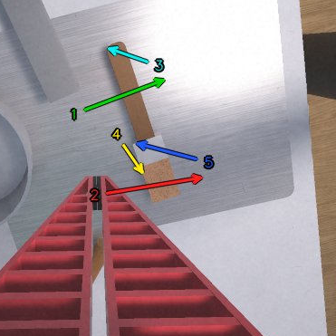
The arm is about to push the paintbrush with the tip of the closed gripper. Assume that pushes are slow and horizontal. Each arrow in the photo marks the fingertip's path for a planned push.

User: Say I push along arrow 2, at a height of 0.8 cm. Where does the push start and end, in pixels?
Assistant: From (107, 193) to (200, 177)

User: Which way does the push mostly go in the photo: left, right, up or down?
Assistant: right

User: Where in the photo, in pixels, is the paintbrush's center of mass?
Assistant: (144, 133)

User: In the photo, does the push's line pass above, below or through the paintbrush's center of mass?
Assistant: Below it

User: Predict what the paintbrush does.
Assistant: It slides, and turns counterclockwise by about 35° (seen from above).
